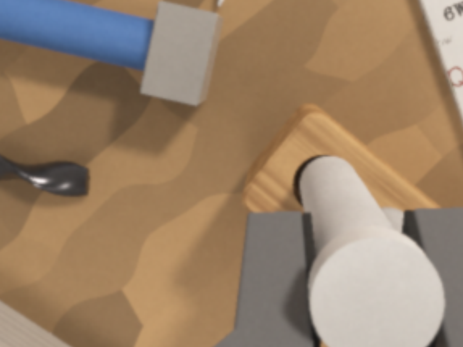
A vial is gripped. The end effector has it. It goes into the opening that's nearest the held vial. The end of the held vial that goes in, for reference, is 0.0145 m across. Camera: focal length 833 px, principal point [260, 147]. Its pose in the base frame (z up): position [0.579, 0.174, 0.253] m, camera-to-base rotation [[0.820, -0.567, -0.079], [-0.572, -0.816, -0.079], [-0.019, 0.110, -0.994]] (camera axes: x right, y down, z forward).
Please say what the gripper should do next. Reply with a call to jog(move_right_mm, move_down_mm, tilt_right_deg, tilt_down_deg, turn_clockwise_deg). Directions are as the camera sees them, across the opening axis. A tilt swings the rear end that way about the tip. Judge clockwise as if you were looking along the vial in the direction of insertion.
jog(-1.6, 0.1, 0, 0, 0)

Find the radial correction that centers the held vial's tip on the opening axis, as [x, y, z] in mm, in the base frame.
[-1.4, 0.8, 0.0]

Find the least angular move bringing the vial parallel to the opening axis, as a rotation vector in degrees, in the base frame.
[0, 0, 0]

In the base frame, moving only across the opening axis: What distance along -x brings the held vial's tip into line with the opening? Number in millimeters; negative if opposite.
1.4

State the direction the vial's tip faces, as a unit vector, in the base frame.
[0.00, 0.00, -1.00]
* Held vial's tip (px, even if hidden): [328, 184]
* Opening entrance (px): [322, 184]
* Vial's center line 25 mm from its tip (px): [336, 201]
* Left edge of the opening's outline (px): [292, 184]
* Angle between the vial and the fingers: 30°
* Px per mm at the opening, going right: 4.0
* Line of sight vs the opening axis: 9°

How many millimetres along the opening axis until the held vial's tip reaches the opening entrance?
Can't tell exactly when looking along the axis: roughly 0 to 13 mm. A side view would settle it.
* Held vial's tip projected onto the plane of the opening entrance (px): [328, 184]
